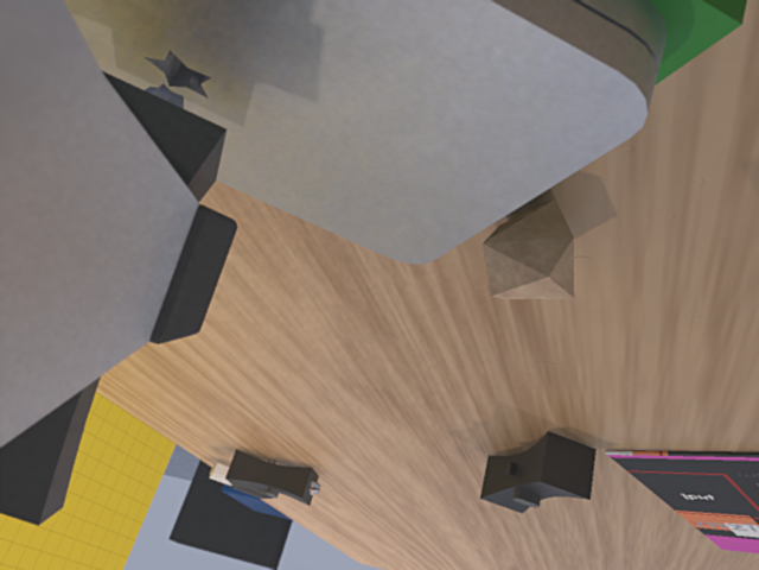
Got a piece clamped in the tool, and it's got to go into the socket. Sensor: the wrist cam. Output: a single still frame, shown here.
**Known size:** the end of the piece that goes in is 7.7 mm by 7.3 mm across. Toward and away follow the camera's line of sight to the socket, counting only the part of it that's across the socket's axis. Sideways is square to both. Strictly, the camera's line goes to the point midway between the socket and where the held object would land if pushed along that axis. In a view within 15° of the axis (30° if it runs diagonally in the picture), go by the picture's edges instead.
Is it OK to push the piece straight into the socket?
Yes. It's lined up and straight, so push it straight in.
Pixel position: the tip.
[168, 94]
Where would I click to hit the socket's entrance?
[180, 74]
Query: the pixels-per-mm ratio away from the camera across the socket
3.4
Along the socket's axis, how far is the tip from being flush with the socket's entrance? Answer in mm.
3.3 mm
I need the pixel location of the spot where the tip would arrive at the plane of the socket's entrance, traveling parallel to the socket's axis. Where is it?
[179, 74]
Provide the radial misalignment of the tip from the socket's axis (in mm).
0.3 mm
